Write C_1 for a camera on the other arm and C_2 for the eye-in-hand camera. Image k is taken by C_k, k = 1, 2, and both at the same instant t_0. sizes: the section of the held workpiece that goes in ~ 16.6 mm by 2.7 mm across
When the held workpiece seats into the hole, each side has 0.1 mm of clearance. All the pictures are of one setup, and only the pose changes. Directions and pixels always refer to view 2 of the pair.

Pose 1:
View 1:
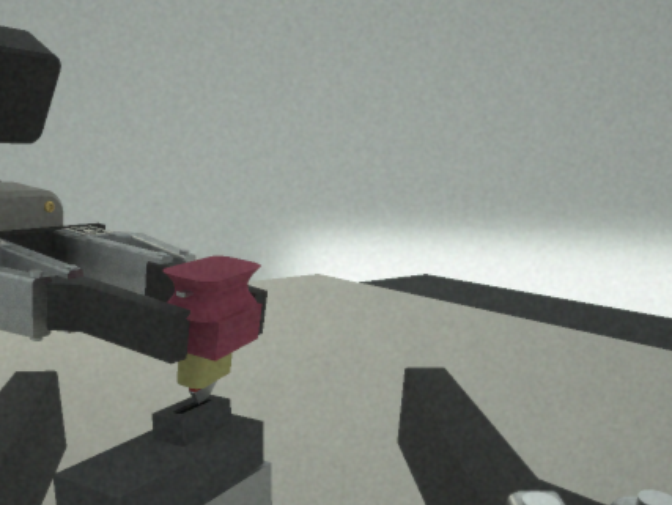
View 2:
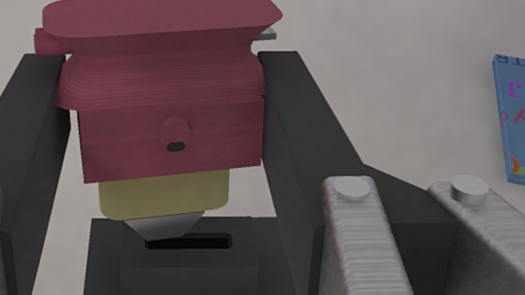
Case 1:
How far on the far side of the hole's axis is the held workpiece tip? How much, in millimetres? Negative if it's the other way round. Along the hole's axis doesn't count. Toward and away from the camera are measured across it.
0.3
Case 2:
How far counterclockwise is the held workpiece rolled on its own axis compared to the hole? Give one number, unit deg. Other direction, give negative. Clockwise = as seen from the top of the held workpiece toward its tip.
9
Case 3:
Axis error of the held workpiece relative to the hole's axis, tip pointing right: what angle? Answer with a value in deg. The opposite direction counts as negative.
1
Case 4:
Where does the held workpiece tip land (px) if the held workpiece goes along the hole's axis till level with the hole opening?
(164, 239)
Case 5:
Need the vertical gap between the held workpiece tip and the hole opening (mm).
0.8 mm

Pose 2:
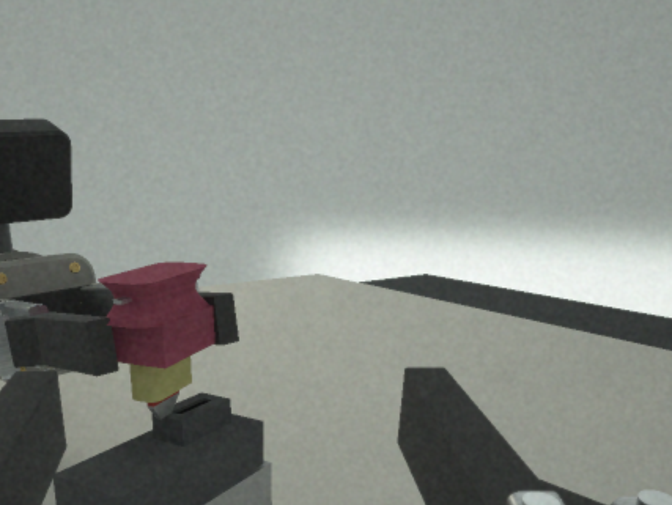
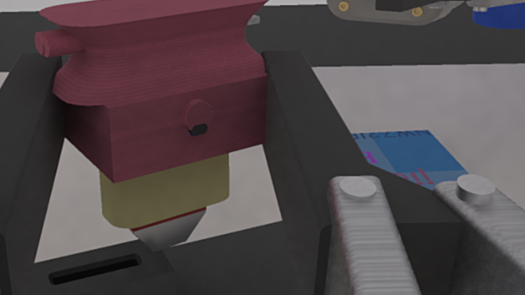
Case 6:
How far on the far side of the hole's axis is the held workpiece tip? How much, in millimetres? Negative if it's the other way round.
4.1
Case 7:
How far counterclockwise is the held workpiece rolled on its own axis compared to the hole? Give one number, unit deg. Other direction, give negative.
9
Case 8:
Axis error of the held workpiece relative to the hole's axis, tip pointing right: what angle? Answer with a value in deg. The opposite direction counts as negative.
-1
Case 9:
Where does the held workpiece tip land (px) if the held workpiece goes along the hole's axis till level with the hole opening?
(169, 250)
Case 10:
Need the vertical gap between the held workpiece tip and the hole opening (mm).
1.1 mm

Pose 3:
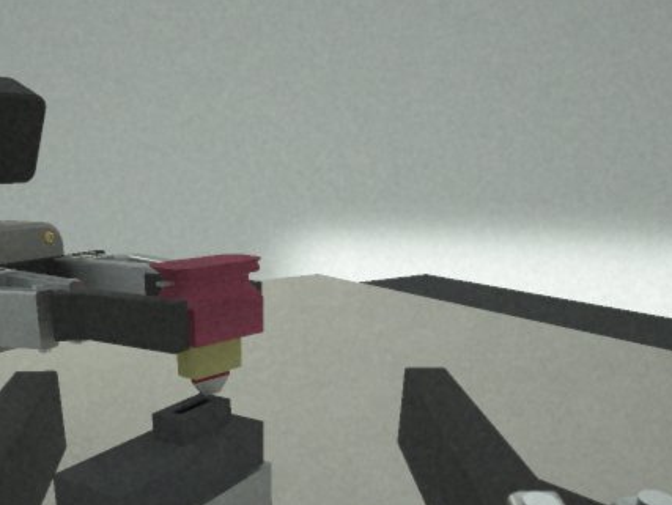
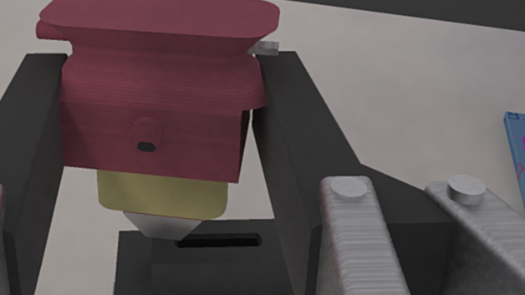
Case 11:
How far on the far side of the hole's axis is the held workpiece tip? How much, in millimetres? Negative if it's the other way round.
-0.7
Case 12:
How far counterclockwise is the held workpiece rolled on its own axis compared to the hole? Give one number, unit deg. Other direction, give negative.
-12
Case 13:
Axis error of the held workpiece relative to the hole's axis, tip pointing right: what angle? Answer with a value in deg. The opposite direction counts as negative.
0
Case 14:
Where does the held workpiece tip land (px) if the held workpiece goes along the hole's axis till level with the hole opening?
(163, 241)
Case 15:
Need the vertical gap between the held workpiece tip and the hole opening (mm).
1.3 mm

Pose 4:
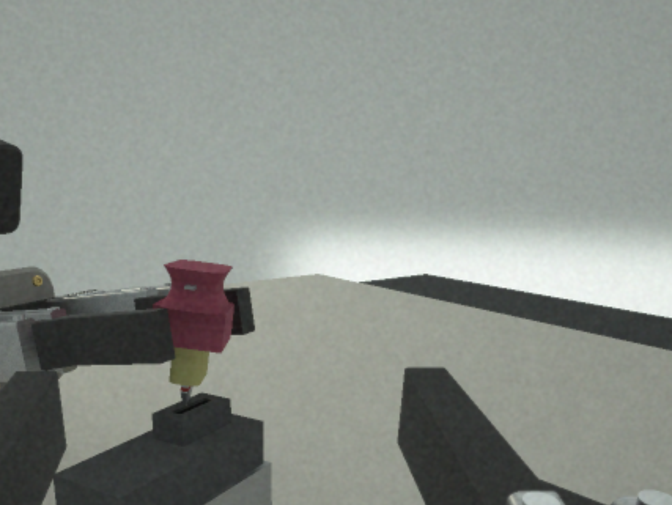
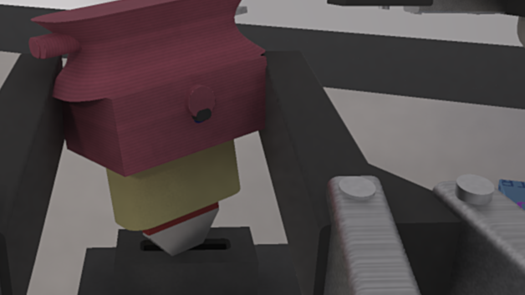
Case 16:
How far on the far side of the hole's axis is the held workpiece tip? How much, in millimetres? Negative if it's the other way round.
-2.9
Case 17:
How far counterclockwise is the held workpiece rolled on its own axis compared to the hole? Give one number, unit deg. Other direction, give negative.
31
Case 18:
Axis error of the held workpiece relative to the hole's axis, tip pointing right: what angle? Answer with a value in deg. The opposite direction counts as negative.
8
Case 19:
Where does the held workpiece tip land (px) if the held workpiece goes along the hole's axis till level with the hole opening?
(186, 252)
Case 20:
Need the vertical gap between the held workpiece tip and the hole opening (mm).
0.8 mm
